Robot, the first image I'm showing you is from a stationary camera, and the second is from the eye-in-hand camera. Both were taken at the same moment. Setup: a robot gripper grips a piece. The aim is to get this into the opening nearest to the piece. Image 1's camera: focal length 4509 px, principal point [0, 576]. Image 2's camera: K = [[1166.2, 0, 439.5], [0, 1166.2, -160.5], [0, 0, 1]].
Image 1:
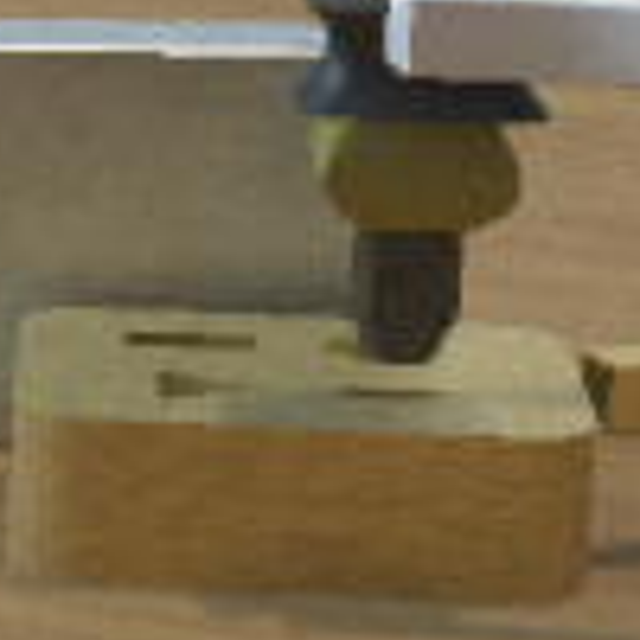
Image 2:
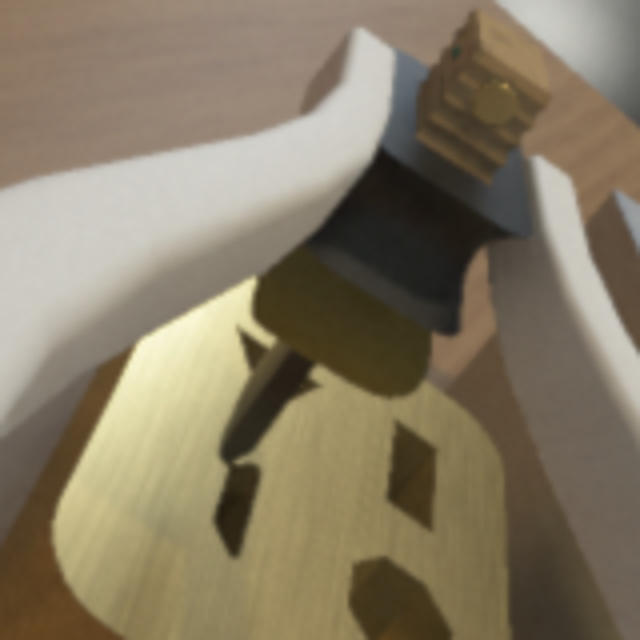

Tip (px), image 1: [401, 363]
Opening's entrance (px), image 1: [396, 394]
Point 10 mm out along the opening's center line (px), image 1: [401, 314]
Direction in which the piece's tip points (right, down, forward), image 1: [-0.03, 0.94, 0.33]
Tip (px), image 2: [225, 443]
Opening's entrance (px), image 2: [236, 502]
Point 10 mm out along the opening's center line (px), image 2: [287, 439]
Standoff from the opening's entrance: 5 mm
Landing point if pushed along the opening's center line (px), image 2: [199, 476]
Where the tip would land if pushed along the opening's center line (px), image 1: [399, 405]
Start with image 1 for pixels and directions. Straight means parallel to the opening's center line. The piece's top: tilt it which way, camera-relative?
Away from the camera.
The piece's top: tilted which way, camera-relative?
Toward the camera.
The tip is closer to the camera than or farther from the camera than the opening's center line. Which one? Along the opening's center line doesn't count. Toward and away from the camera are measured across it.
Closer
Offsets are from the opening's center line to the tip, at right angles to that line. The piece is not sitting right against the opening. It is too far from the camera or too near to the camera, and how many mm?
Too near to the camera, by 5 mm.
